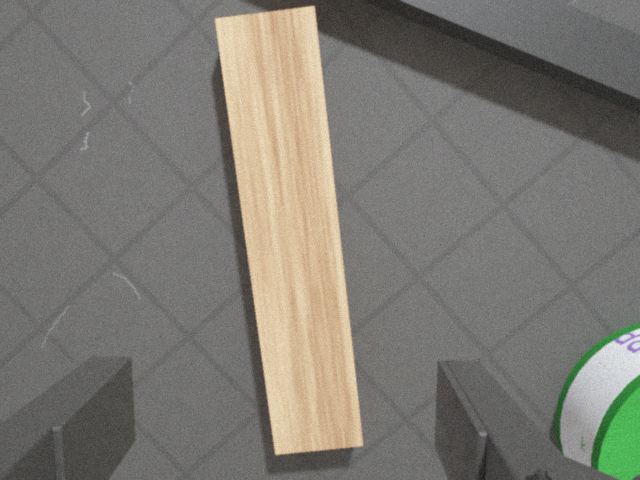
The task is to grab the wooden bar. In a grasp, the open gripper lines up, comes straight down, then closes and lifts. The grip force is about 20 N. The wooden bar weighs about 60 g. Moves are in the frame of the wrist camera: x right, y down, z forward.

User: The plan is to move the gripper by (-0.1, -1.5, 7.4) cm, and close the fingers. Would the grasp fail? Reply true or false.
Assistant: false

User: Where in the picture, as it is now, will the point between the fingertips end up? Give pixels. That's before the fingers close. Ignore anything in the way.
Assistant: (295, 300)

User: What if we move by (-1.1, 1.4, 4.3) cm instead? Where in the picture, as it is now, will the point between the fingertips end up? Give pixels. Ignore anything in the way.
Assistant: (259, 403)

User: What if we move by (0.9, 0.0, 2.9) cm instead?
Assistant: (321, 370)

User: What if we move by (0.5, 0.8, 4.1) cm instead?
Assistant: (308, 384)

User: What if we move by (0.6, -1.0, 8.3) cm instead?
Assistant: (314, 312)

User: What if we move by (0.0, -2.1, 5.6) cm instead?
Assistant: (295, 291)

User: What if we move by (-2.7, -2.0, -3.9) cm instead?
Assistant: (106, 352)

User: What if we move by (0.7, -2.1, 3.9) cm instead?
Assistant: (314, 296)
